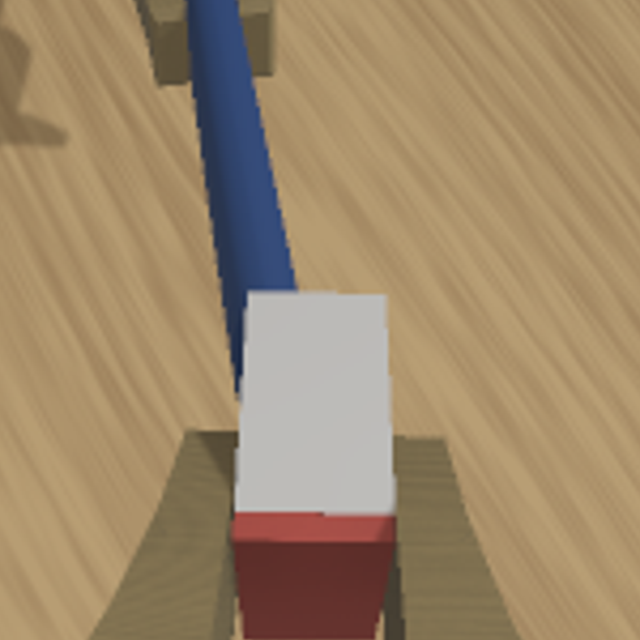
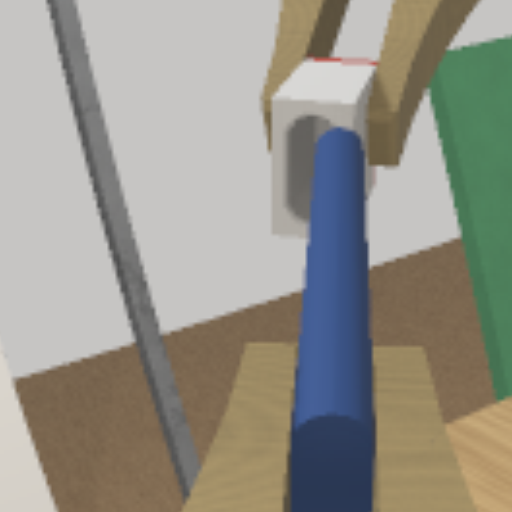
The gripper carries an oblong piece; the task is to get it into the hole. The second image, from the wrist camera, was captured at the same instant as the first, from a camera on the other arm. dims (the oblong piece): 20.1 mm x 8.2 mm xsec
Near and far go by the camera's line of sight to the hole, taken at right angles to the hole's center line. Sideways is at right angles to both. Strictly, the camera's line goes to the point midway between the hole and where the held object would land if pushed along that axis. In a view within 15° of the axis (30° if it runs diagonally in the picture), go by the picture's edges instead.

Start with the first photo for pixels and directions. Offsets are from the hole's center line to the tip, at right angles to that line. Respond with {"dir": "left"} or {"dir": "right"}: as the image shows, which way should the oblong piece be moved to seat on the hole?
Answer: {"dir": "right"}

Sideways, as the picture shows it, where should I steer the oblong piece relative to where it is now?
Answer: Further right

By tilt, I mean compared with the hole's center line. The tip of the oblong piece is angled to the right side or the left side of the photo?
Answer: It is angled to the right side.
